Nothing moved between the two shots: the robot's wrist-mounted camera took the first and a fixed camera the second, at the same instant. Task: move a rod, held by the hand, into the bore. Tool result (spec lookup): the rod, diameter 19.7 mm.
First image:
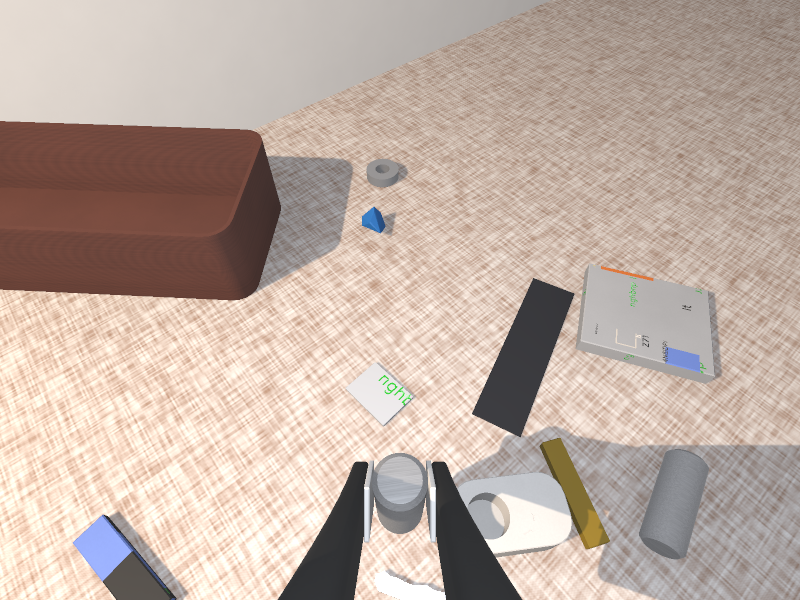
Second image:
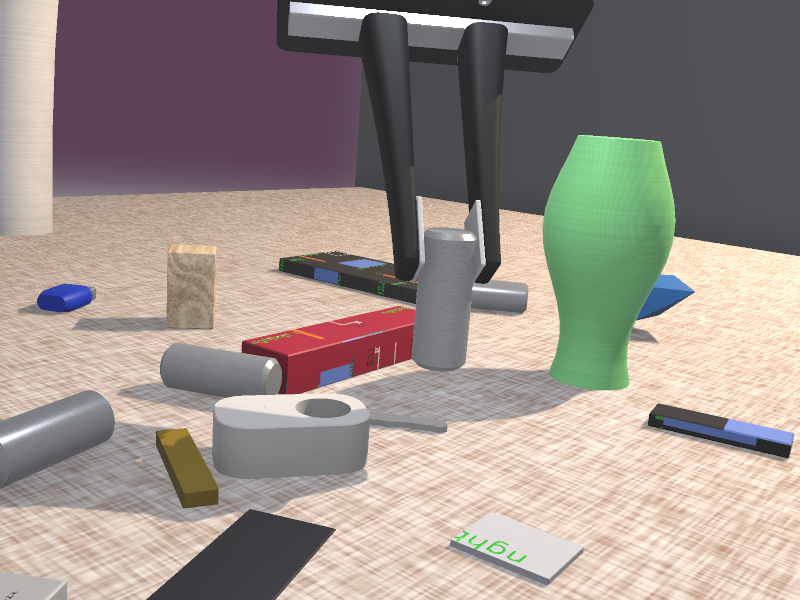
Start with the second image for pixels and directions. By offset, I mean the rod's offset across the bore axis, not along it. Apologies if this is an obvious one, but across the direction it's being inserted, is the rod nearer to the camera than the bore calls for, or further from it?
further
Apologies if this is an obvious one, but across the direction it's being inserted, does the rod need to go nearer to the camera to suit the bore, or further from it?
nearer
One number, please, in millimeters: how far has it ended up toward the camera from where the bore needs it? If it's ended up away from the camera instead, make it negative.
-8 mm
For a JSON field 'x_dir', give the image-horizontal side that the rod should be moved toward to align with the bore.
left
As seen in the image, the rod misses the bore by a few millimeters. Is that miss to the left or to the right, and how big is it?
To the right, 40 mm
